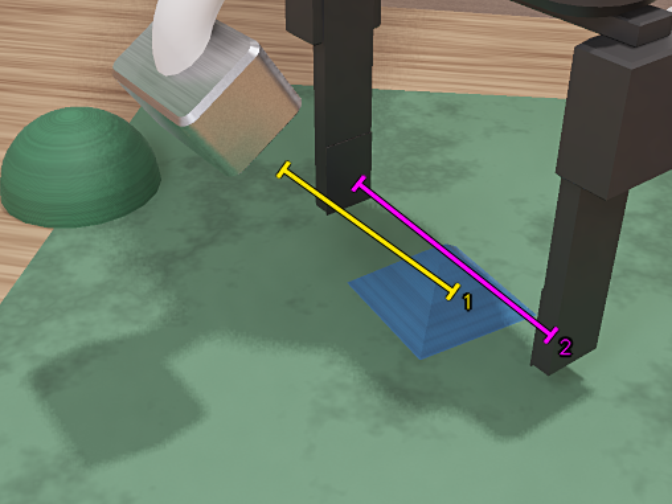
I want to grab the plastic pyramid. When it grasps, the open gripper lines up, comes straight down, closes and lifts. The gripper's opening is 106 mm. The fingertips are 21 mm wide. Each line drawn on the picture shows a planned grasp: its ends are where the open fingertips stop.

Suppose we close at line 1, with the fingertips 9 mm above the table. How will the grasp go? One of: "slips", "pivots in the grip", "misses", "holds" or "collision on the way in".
collision on the way in
